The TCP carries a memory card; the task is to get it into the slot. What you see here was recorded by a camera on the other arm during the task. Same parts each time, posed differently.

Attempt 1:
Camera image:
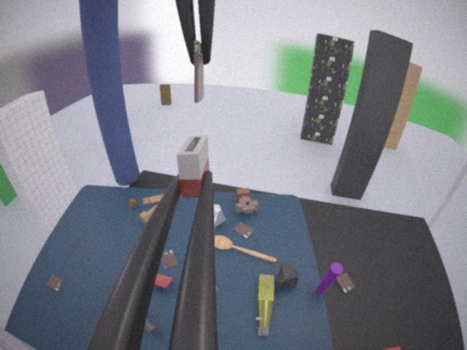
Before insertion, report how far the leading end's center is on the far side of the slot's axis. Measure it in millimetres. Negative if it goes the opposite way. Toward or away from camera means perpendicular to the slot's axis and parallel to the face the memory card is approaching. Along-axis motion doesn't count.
5.9
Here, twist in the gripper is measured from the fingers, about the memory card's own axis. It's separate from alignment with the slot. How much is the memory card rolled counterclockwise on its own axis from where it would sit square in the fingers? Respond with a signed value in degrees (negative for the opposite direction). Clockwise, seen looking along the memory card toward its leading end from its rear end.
3
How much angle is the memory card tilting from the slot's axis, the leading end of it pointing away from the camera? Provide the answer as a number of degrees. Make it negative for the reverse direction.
-1
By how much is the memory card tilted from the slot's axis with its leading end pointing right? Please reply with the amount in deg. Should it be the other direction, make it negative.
-2
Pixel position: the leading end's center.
(199, 100)
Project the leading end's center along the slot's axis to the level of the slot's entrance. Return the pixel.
(201, 139)

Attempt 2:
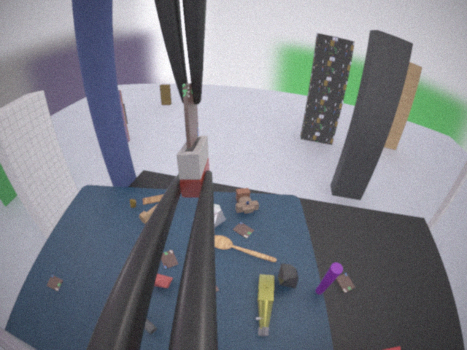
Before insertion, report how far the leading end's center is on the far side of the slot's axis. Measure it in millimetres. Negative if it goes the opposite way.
0.0
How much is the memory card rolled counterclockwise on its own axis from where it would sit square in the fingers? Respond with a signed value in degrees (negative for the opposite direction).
0
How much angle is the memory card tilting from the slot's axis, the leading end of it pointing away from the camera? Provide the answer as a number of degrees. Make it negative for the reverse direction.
0
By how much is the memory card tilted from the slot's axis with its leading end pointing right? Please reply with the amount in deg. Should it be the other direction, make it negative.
0
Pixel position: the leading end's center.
(193, 141)
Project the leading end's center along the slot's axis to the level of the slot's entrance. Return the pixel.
(193, 143)

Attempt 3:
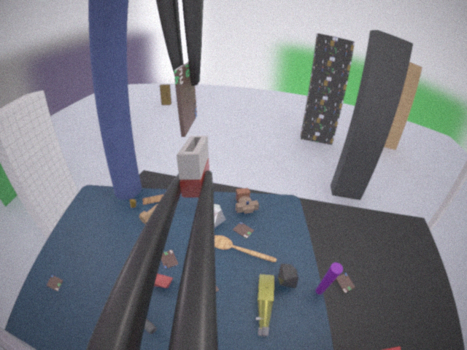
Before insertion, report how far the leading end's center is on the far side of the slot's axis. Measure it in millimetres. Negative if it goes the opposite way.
-5.4
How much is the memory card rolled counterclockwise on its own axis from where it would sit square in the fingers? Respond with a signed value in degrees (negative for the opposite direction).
-1
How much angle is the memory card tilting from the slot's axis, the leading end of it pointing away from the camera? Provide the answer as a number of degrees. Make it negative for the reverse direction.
14
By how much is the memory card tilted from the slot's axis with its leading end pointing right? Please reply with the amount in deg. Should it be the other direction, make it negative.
2
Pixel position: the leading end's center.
(189, 125)
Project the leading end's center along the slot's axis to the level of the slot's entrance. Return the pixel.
(191, 146)

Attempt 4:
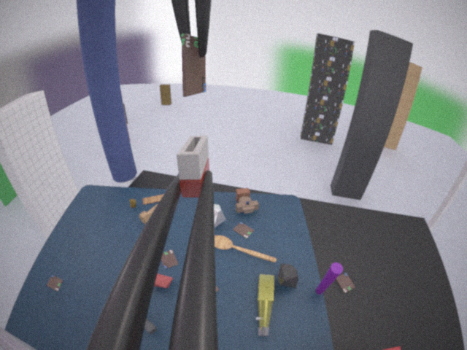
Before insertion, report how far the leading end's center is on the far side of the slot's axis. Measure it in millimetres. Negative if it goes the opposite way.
4.6
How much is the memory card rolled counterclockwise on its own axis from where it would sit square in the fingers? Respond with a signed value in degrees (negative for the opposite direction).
-16
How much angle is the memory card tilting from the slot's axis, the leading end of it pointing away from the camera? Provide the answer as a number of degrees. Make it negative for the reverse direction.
1
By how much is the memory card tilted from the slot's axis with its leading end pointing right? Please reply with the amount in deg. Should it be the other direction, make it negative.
0
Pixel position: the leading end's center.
(195, 94)
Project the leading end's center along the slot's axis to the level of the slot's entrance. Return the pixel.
(198, 140)

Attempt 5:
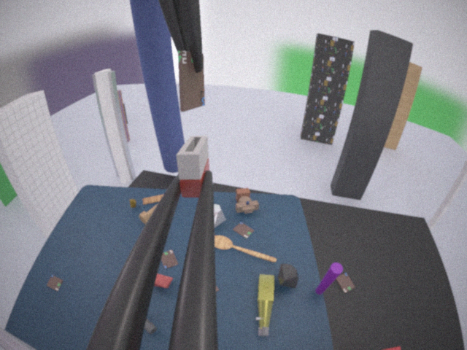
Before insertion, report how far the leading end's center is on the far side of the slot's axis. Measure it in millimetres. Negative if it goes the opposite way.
7.7
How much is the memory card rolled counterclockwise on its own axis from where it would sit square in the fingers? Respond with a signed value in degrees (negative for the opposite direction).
0
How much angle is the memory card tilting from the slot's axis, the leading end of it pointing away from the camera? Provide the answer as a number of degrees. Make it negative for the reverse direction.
0
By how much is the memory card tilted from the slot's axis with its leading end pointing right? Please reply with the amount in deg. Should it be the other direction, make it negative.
0
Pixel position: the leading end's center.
(193, 108)
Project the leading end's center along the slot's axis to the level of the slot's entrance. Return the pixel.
(195, 139)

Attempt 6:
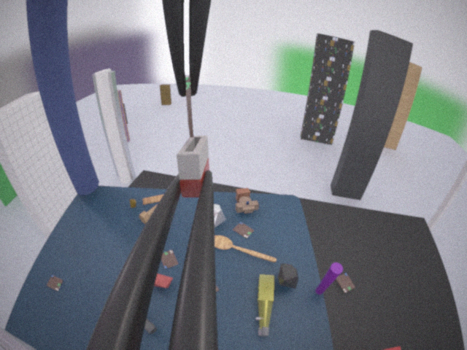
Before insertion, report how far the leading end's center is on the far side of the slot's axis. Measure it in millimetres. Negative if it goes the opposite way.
8.1
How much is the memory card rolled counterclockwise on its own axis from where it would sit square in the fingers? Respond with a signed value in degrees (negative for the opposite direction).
0
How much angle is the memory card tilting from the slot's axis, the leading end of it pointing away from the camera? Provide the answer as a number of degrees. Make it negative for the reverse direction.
4
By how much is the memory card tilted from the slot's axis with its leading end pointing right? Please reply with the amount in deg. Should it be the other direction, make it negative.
0
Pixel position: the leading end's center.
(190, 130)
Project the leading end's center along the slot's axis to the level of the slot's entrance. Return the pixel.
(191, 139)

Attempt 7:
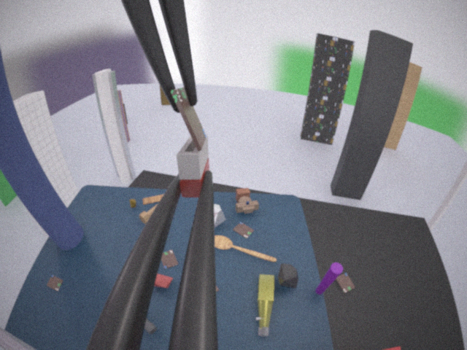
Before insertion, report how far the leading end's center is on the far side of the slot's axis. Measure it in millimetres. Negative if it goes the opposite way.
-4.4
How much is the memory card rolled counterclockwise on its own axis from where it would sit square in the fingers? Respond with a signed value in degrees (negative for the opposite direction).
-28
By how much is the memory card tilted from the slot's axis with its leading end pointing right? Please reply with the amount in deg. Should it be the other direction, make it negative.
20
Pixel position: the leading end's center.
(202, 143)
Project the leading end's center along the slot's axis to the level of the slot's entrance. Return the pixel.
(202, 145)

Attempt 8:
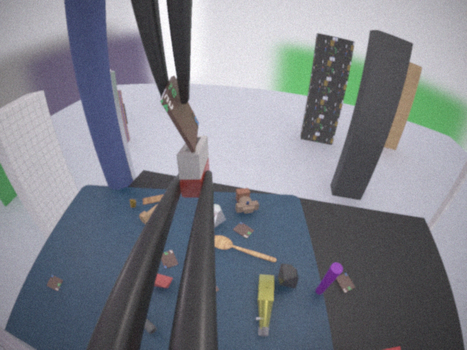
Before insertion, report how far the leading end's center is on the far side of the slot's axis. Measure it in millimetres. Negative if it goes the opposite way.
-5.4
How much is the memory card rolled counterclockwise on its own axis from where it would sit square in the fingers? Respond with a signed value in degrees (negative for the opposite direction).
4
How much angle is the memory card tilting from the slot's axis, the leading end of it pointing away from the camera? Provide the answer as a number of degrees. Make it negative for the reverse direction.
21
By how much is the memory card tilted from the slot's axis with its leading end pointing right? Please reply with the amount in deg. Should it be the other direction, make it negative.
21
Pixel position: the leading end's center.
(195, 136)
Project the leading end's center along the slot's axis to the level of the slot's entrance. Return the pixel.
(196, 146)
